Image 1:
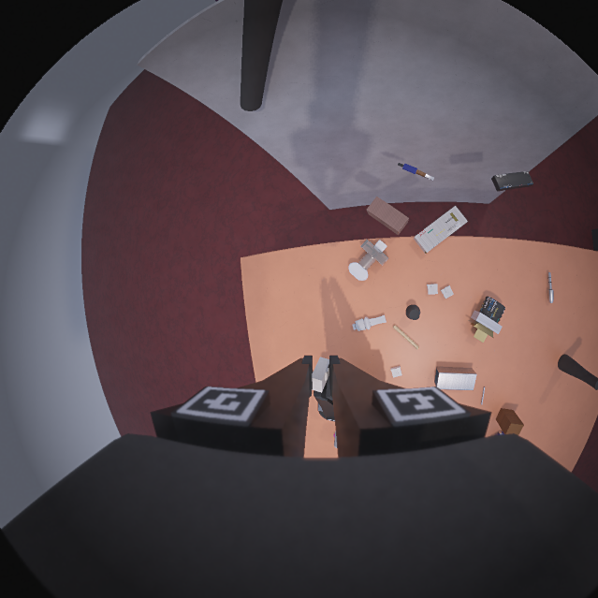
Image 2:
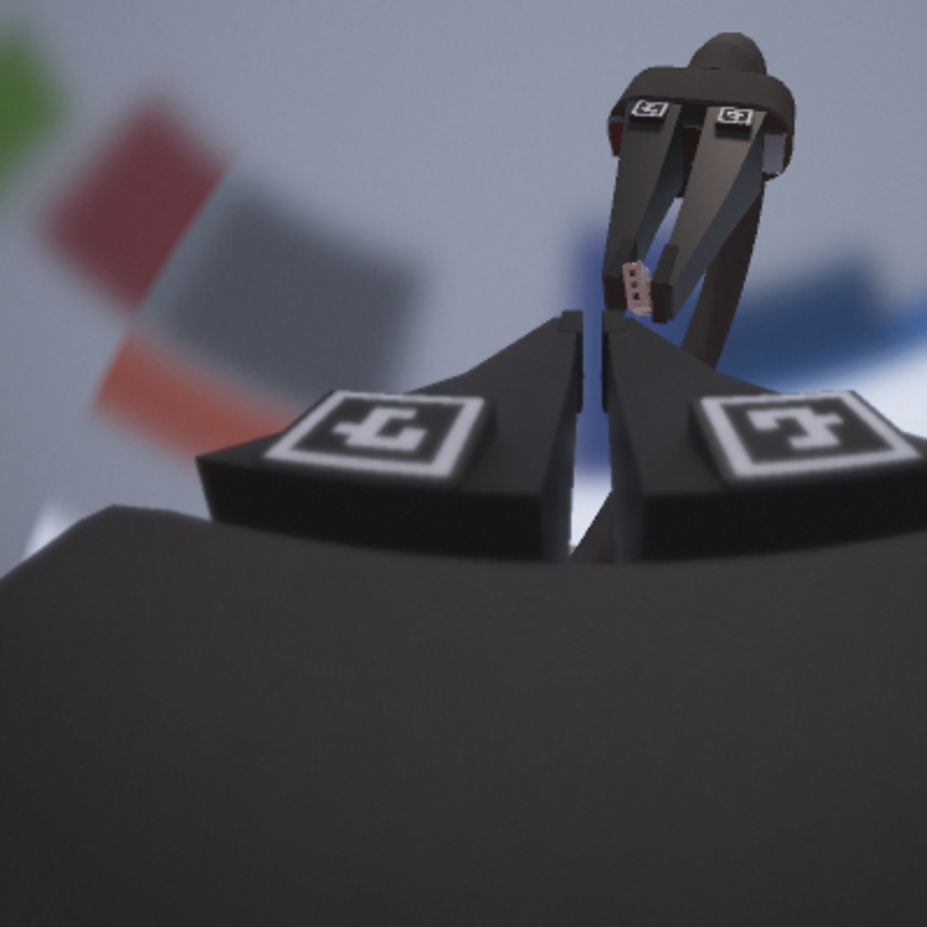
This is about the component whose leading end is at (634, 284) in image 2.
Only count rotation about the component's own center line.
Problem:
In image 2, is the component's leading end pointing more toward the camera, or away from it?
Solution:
Toward
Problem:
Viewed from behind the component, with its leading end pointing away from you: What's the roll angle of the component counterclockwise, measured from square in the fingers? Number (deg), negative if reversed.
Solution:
-20
